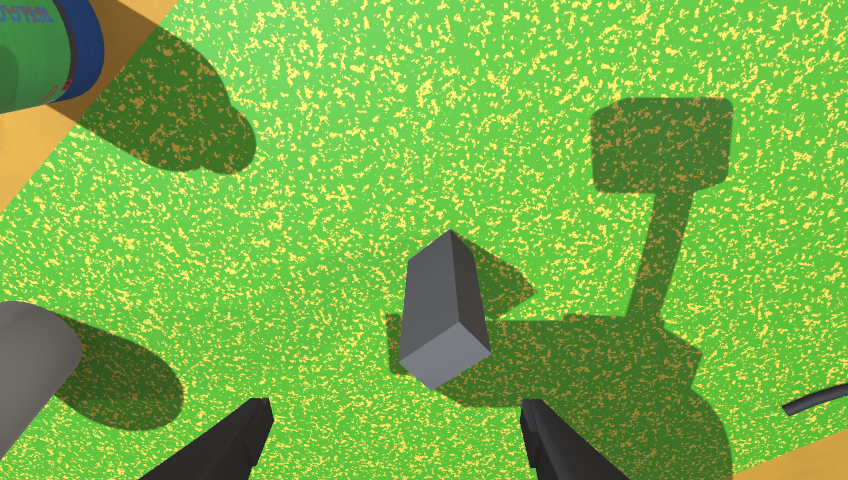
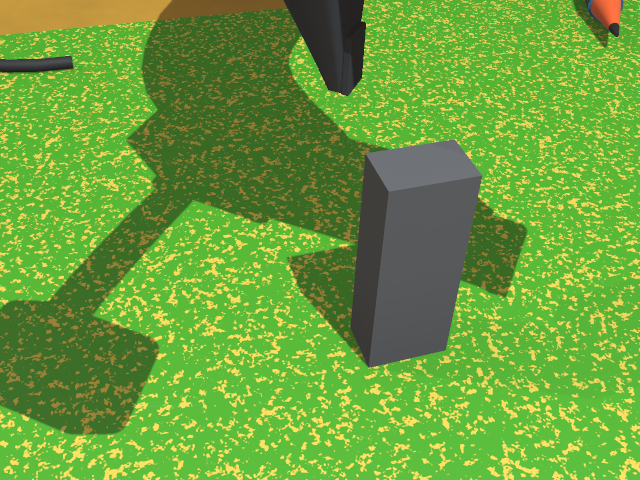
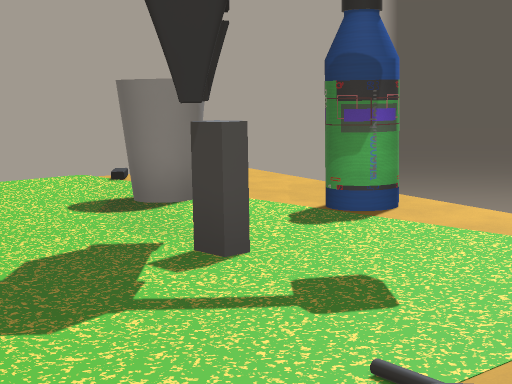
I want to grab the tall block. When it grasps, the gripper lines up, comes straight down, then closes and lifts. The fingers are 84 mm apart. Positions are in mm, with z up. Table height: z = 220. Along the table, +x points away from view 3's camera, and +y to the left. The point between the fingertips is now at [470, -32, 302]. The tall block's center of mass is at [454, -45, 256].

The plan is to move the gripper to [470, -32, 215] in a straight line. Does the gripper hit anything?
Yes.
